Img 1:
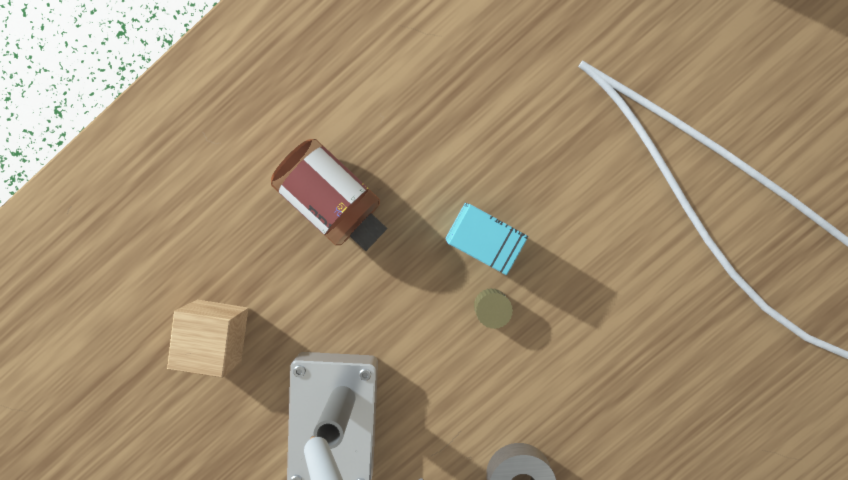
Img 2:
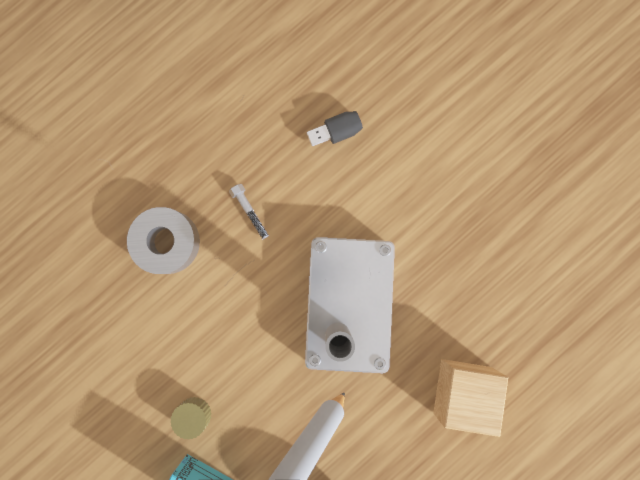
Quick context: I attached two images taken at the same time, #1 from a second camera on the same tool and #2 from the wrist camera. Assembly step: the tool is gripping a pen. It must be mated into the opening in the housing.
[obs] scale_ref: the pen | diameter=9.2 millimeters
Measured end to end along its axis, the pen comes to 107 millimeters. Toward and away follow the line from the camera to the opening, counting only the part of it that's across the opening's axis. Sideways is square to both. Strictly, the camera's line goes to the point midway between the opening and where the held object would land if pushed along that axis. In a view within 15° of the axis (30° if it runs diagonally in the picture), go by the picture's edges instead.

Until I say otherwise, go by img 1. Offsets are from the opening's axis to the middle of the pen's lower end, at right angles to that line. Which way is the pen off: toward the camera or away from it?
Toward the camera, 13.1 mm.
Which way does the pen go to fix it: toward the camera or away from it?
Away from the camera, 13.1 mm.
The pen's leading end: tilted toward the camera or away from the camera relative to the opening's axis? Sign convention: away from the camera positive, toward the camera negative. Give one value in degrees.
16
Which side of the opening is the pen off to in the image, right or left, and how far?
Left, 6.0 mm
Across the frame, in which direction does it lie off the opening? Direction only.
left
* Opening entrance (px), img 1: (328, 434)
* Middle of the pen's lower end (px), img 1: (312, 436)
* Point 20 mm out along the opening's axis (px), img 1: (320, 455)
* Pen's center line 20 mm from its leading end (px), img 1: (317, 451)
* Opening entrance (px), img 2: (340, 346)
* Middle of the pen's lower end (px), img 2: (343, 393)
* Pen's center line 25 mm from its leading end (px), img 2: (326, 419)
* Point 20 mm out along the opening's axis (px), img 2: (341, 353)
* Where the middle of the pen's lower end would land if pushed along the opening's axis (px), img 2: (341, 377)
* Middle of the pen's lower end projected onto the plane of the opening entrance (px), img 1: (326, 405)
